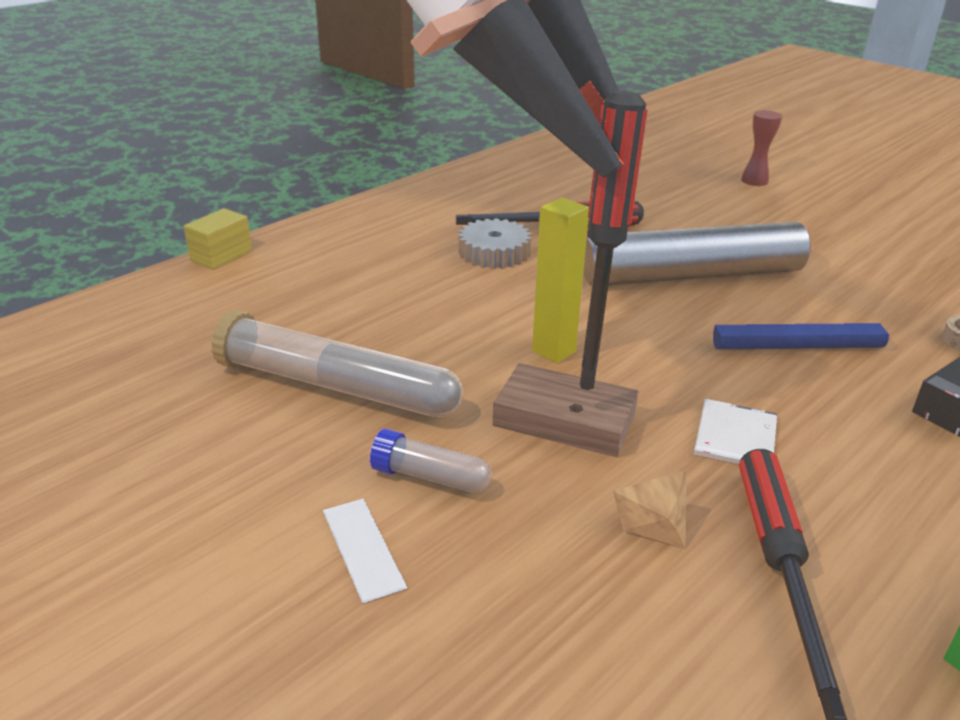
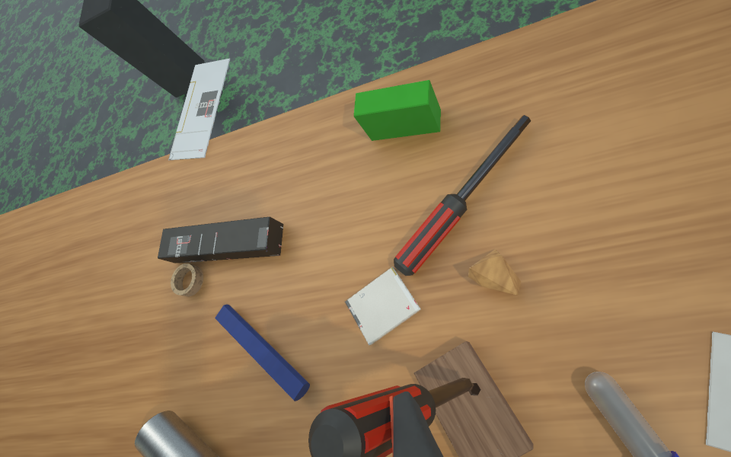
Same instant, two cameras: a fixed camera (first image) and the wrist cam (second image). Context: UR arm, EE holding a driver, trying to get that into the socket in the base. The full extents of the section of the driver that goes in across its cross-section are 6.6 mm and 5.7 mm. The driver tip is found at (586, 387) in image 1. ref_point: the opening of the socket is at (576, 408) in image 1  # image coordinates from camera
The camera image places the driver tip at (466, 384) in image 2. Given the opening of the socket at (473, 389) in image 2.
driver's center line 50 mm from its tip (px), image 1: (601, 277)
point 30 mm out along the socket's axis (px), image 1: (581, 350)
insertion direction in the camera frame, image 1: [-0.01, 0.83, 0.56]
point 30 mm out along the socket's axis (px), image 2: (464, 393)
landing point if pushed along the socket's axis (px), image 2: (469, 382)
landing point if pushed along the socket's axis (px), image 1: (584, 409)
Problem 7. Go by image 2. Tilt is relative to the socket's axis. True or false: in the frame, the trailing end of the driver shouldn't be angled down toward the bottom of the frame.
True
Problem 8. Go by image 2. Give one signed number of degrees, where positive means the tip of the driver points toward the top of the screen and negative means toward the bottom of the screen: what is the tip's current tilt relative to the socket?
4
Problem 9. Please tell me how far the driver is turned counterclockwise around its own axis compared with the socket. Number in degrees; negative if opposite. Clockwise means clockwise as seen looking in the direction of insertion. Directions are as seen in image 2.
-6
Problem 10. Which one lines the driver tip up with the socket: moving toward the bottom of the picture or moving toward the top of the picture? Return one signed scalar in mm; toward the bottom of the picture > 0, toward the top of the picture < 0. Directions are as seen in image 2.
3.0
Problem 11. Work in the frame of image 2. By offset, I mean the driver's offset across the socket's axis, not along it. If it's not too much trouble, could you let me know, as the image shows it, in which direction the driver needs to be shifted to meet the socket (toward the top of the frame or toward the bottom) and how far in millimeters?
Toward the bottom of the frame, 3.0 mm
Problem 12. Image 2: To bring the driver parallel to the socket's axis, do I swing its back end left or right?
right
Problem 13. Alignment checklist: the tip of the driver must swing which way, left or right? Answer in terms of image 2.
left
